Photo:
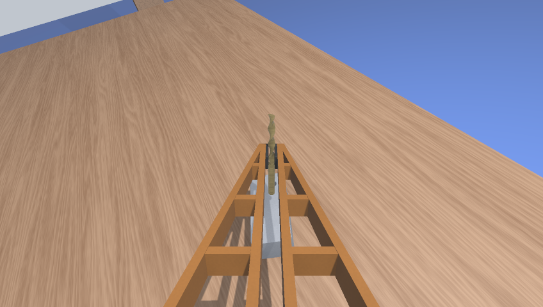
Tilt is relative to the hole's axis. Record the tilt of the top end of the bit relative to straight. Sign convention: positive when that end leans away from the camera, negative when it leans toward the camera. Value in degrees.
4°
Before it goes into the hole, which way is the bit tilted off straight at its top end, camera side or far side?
Far side
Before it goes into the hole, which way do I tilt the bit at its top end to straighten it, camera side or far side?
Camera side
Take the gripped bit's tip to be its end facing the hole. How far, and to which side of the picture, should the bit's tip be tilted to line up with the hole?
10° to the right
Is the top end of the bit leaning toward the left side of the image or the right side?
Right side
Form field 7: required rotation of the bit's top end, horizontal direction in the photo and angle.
Left, 10°
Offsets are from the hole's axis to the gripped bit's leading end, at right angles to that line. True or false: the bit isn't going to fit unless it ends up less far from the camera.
False
